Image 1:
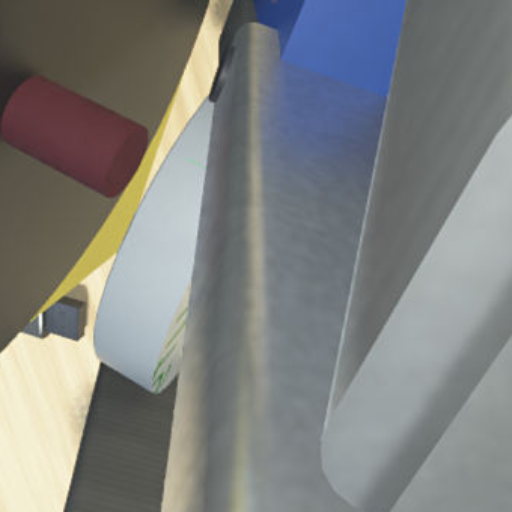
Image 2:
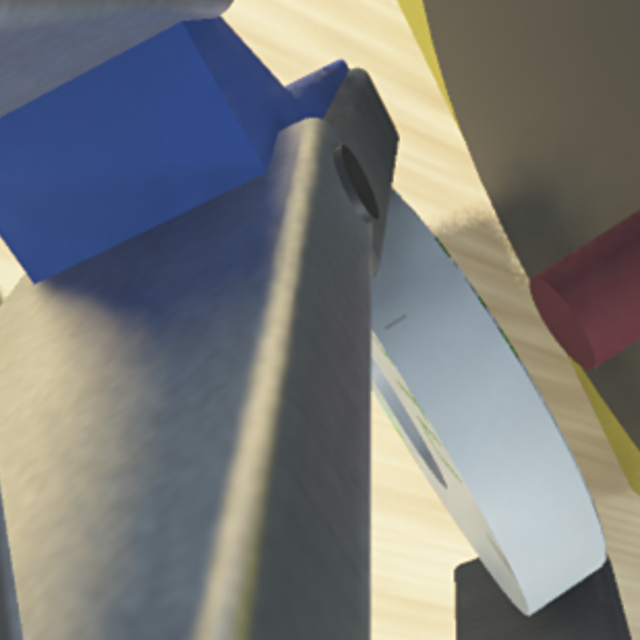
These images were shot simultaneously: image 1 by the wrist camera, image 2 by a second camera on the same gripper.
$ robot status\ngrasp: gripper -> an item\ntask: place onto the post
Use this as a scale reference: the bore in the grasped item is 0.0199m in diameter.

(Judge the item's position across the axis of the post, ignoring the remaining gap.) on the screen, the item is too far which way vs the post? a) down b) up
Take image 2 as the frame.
b
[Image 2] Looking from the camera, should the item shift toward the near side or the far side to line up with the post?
Far side
